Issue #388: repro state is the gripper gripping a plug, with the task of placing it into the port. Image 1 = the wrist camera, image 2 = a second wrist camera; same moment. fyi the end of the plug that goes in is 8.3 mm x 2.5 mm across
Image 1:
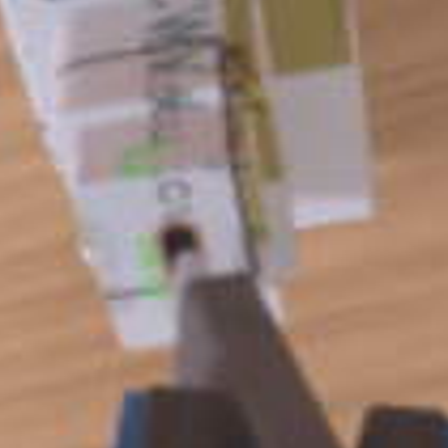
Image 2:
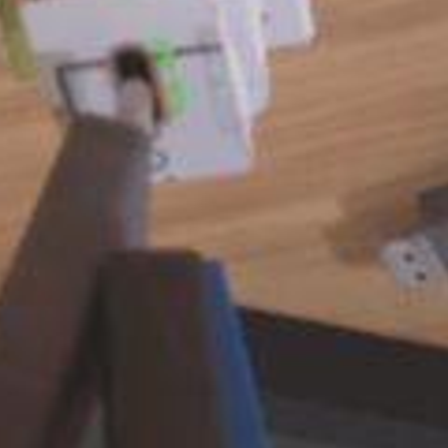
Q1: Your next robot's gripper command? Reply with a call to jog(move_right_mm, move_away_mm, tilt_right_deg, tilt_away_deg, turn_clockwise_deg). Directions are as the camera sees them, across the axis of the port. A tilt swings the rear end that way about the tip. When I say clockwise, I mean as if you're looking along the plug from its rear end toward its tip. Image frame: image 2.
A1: jog(0.0, 0.1, 16, -4, -15)
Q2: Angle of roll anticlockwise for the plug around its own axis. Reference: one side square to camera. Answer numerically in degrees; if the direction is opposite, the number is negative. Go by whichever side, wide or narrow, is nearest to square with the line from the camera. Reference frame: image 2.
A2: 13
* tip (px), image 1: (184, 283)
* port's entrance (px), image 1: (183, 260)
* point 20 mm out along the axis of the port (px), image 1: (191, 424)
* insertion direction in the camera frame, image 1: [-0.04, -0.77, 0.63]
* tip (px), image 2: (137, 113)
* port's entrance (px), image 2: (138, 88)
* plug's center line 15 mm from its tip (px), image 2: (81, 263)
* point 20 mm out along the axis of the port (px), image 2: (134, 288)
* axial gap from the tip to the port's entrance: 0.30 cm
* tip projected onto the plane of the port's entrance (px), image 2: (138, 87)
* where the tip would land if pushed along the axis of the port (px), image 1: (183, 261)
